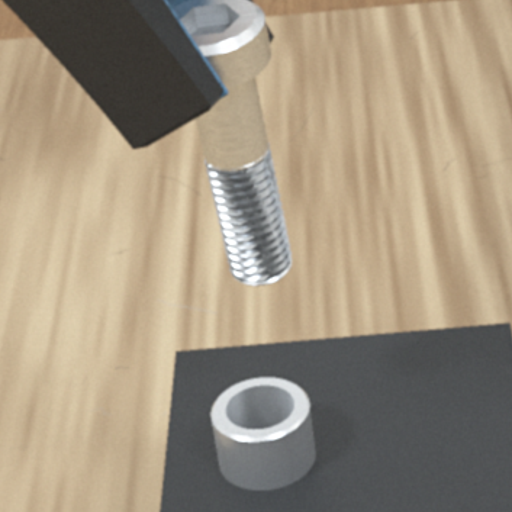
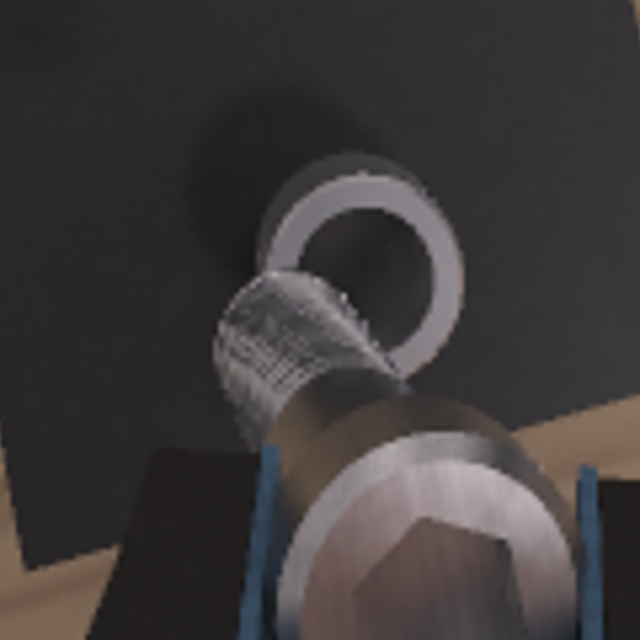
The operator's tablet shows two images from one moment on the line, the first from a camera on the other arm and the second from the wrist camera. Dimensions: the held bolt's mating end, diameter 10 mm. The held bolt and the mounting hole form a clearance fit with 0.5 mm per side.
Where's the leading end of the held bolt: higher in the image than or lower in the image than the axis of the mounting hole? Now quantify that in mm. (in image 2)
higher, 0.9 mm

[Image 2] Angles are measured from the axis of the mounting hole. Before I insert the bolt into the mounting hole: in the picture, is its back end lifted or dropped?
Dropped

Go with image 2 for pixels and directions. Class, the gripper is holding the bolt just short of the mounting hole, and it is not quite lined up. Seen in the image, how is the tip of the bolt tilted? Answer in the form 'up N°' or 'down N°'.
up 2°
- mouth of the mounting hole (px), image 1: x=260, y=407
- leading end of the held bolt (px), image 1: x=261, y=267
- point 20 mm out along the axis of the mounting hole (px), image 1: x=245, y=305
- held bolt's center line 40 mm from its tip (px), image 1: x=214, y=49
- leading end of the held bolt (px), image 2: x=285, y=343
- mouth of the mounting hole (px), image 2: x=365, y=281
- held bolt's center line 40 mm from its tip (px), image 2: x=418, y=574
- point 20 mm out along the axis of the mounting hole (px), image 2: x=394, y=347
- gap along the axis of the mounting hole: 21.9 mm
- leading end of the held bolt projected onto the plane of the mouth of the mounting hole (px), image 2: x=267, y=271
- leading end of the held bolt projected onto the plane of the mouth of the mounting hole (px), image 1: x=276, y=377

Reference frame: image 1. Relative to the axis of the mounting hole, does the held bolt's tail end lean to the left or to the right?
left

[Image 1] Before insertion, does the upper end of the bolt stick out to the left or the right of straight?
left

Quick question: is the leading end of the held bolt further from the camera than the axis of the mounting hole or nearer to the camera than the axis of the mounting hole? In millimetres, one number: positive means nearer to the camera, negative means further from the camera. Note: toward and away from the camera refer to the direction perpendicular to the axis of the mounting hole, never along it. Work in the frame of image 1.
-7.0

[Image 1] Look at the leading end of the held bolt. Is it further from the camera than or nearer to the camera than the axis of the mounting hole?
further
